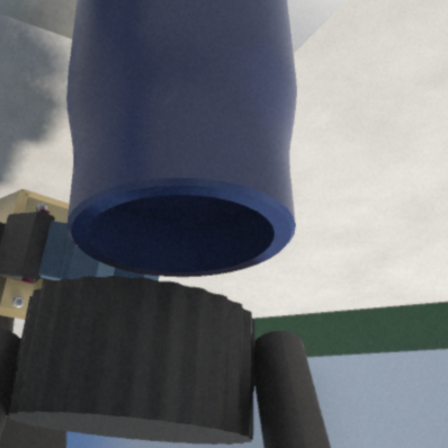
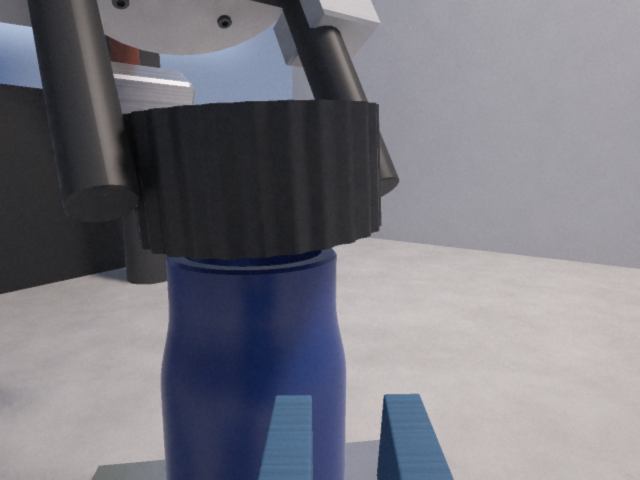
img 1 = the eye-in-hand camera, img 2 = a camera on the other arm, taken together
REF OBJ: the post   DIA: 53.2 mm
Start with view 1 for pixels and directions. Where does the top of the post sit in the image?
(180, 239)

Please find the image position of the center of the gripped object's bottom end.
(142, 315)

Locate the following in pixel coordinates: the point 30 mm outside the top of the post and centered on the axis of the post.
(179, 369)

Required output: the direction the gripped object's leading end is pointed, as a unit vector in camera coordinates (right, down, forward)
[0.09, -0.90, 0.44]

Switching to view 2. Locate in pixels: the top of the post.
(253, 250)

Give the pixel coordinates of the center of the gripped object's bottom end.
(264, 228)

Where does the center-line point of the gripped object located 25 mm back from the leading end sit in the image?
(256, 128)

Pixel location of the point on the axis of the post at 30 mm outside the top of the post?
(251, 154)

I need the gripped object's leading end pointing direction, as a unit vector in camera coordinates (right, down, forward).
[0.05, 0.97, 0.22]

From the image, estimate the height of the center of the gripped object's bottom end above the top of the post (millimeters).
11.2 mm

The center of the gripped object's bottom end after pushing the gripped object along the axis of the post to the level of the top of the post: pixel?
(264, 271)

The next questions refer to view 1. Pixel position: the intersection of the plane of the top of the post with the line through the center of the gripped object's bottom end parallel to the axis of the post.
(143, 276)

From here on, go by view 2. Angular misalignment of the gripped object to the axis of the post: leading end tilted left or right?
right

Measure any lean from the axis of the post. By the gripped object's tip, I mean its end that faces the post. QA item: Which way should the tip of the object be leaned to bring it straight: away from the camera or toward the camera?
The tip should be leaned 1.7° toward the camera.

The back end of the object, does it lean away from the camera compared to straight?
No

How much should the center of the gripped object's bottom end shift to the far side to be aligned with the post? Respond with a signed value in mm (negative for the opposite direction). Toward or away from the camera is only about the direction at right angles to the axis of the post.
26.9

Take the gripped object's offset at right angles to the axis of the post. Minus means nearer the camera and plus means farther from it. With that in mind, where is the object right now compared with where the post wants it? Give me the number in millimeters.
-26.9 mm
